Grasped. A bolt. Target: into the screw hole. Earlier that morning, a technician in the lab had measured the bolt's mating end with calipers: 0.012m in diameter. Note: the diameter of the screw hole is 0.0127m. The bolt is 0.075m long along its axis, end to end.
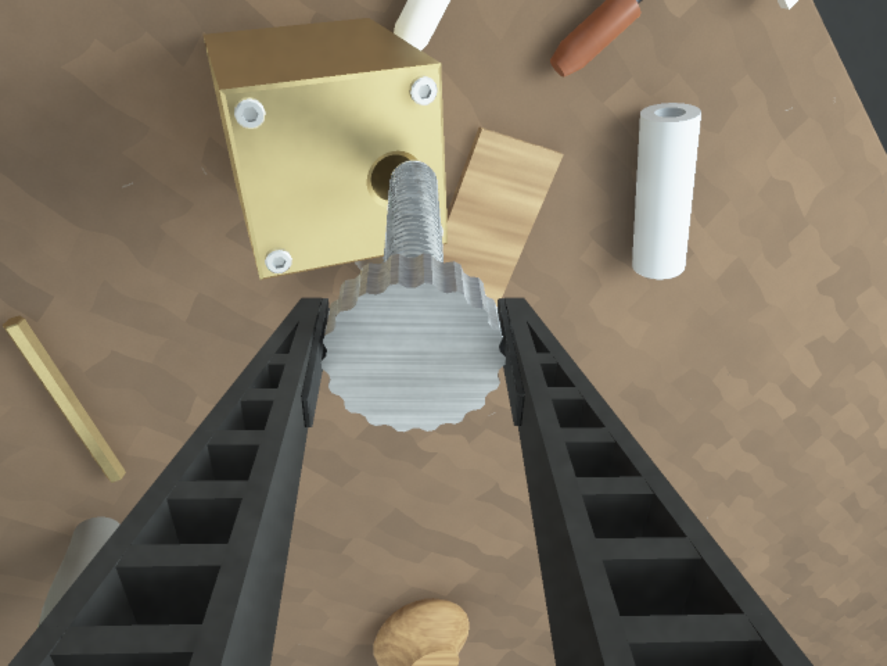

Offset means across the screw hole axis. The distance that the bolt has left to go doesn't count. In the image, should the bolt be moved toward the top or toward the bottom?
Bottom

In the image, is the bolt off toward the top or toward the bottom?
Top

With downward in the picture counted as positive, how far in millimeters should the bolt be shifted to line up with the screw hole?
+3 mm

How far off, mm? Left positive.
-2 mm

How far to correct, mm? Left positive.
2 mm

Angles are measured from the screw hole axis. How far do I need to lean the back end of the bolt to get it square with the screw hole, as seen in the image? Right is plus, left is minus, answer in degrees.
17°

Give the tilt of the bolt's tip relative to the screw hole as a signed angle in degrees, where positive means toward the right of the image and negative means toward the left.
+17°
